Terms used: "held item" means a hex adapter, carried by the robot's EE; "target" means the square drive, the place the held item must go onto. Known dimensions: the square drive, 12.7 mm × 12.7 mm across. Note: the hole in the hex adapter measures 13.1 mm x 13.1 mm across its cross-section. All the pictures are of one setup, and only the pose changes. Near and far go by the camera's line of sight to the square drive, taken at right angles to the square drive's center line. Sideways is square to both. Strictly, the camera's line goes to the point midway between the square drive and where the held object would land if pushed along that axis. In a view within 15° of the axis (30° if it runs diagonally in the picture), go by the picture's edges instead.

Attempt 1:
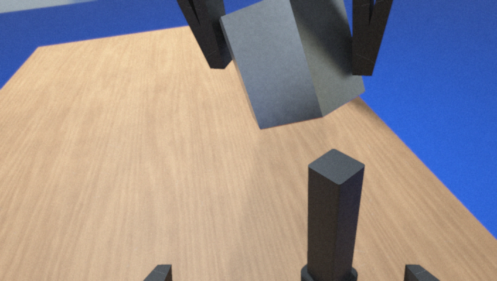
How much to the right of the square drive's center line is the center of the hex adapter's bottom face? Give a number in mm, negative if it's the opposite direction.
-9
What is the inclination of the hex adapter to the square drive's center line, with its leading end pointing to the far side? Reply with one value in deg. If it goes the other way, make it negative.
-14
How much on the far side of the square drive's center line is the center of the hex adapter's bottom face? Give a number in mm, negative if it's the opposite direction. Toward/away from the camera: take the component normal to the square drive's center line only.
-10

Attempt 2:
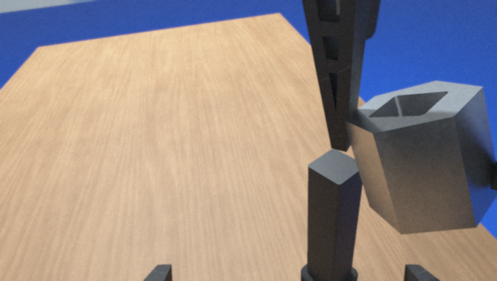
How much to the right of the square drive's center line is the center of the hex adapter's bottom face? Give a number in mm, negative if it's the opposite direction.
+25
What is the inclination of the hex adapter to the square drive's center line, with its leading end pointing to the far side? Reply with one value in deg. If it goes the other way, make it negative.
-10
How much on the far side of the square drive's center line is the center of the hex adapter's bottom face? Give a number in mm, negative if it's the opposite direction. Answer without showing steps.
-13

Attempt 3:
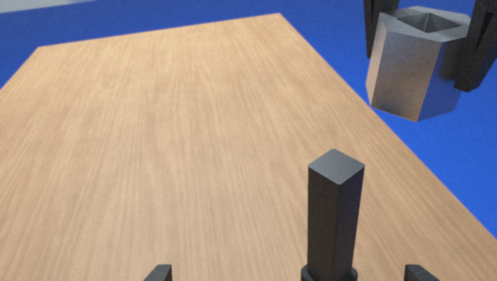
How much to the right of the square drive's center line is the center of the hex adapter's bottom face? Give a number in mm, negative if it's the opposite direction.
+19
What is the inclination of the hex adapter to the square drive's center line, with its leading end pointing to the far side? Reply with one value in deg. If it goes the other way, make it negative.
+2
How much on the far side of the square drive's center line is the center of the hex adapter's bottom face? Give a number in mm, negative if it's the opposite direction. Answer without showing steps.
+29

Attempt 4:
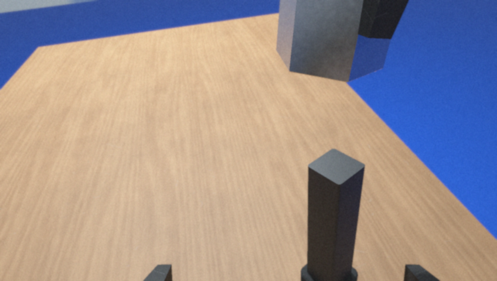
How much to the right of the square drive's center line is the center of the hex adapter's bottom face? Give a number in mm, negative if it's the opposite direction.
-4
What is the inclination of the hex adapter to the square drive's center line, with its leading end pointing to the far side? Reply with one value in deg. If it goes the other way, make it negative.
-2
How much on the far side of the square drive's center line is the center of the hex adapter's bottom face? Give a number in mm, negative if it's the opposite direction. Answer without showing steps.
+7

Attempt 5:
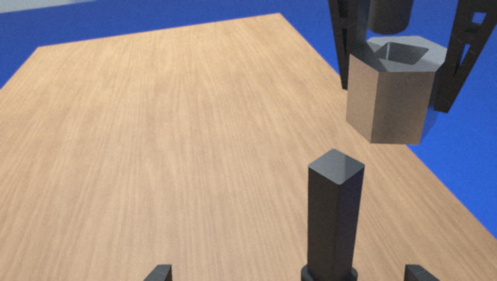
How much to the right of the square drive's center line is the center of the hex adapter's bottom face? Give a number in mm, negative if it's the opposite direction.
+15
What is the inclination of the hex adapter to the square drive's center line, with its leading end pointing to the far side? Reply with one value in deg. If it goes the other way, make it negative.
+2
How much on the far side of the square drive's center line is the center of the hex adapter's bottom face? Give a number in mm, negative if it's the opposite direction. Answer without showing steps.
+25

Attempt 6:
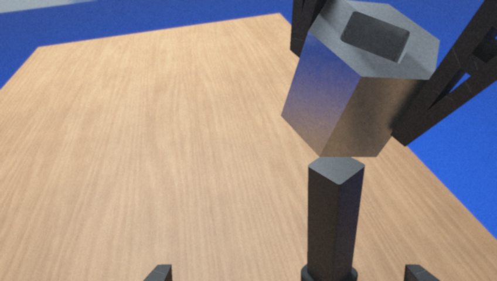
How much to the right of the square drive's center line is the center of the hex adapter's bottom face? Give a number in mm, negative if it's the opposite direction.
-1
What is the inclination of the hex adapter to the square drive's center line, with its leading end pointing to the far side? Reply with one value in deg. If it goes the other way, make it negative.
+14
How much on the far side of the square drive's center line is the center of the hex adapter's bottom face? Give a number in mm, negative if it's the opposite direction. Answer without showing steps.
-6

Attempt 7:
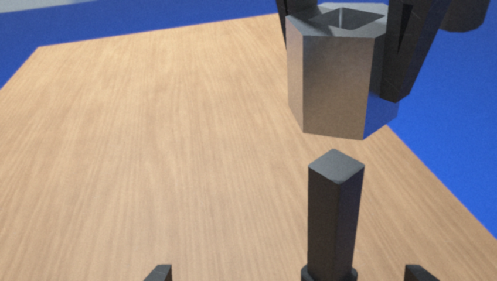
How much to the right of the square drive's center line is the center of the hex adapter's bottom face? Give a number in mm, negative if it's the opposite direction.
0
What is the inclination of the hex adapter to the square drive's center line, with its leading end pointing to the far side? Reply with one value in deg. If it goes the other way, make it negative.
0
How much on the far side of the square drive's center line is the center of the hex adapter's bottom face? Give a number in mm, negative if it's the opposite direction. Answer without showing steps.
0
